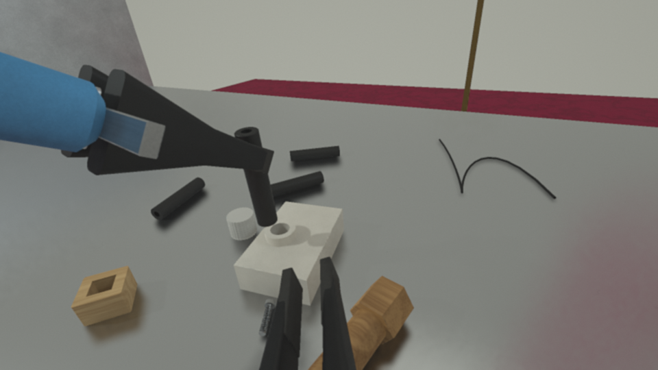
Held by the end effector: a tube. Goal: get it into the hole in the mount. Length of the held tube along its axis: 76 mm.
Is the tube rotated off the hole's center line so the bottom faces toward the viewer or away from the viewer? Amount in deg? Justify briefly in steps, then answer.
If it were straight, the tube would be seen about 56° from end-on
It's seen about 53° from end-on
Its top leans 56 - 53 = 3° toward the viewer, so its bottom points away from the viewer
=> 3 deg away
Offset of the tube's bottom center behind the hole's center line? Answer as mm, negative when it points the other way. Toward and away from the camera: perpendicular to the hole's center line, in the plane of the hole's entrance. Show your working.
Bottom at (267, 220), hole at (280, 228)
Gap along the axis ≈ 17.1 mm
Pushed straight in, it lands at (270, 237)
Its miss has a component of 6.5 px toward the viewer
Scale that way ≈ 0.72 px/mm
Offset = 6.5 / 0.72 = 9.0 mm
=> -9.0
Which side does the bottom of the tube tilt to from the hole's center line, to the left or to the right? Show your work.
Bottom at (267, 220)
50 mm back along its center line: (254, 165)
If it were straight, that would be at (256, 163)
The difference has a component of 2.2 px to the left
At about 1.44 px/mm, that's 2.2 / 1.44 = 1.5 mm
Its top leans asin(1.5 / 50) = 2° that way, so its bottom points to the right
=> right
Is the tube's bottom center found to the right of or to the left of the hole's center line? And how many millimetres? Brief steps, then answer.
Bottom at (267, 220), hole at (280, 228)
Gap along the axis ≈ 17.1 mm
Pushed straight in, it lands at (270, 237)
Its miss has a component of 10.4 px to the left
Scale that way ≈ 1.22 px/mm
Offset = 10.4 / 1.22 = 8.5 mm
=> 8.5 mm left
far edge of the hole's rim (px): (278, 223)
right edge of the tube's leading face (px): (277, 218)
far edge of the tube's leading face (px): (266, 214)
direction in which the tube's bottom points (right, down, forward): [0.08, 0.84, 0.53]
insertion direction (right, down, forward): [0.06, 0.88, 0.48]
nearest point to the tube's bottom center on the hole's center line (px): (277, 212)
